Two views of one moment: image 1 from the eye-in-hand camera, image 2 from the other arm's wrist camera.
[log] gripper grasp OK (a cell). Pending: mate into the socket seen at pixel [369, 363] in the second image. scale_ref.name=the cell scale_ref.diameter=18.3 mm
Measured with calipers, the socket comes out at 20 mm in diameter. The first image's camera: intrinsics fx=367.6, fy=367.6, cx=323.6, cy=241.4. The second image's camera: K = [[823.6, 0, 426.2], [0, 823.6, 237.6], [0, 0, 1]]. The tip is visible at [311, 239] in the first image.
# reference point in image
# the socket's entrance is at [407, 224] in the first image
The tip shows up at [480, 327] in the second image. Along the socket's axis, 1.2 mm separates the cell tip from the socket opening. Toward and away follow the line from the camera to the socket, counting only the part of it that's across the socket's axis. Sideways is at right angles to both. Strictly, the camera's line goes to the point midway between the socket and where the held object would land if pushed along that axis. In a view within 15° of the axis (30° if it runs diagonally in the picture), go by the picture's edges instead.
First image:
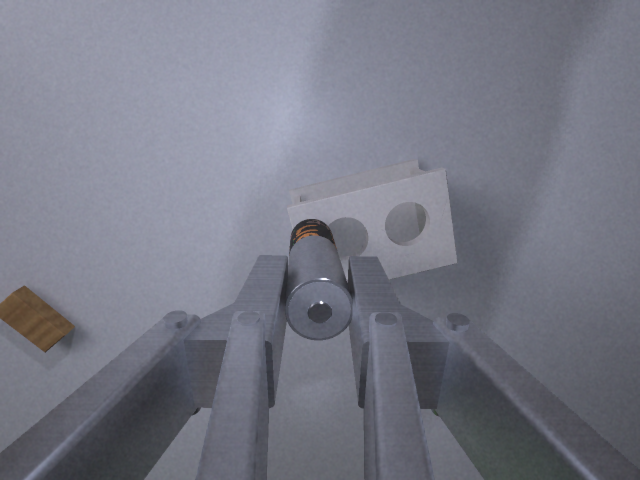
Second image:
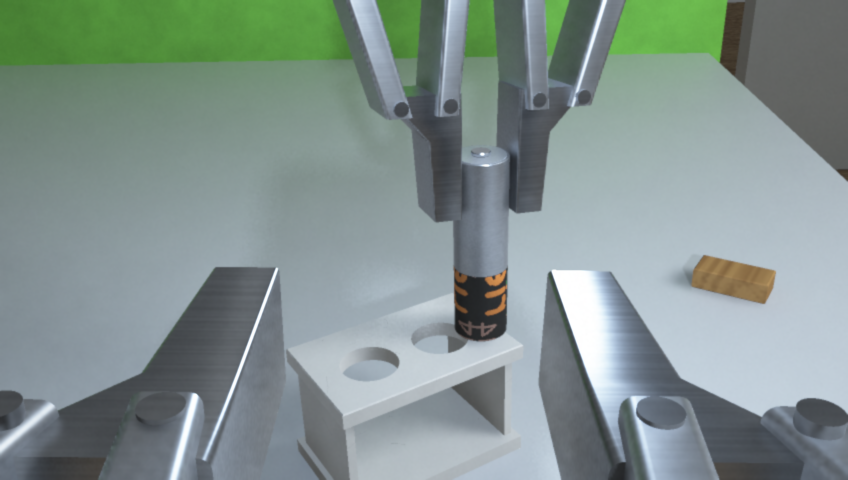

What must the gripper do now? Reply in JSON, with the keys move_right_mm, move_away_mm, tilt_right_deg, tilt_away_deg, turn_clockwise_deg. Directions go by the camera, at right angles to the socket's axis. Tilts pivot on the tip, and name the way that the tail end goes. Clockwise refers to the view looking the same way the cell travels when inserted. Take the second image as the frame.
{"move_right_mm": -38.4, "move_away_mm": -17.8, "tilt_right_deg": 0, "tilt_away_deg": 1, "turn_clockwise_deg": 0}
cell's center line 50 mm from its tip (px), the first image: [317, 287]
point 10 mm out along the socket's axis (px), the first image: [414, 230]
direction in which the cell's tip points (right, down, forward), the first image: [-0.06, -0.30, 0.95]
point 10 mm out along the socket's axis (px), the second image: [367, 338]
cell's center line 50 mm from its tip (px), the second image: [480, 197]
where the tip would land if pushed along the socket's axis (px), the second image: [480, 330]
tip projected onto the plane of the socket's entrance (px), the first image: [311, 238]
